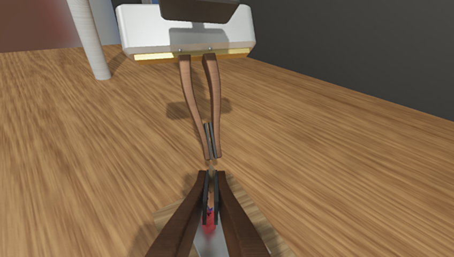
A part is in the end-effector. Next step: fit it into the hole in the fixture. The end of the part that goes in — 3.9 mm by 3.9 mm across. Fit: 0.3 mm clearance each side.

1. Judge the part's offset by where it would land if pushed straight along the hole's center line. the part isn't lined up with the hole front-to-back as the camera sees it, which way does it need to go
back, away from the camera
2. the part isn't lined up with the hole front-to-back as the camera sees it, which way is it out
forward, toward the camera
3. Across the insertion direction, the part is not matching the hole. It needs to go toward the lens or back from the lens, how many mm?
Back from the lens, 2 mm.
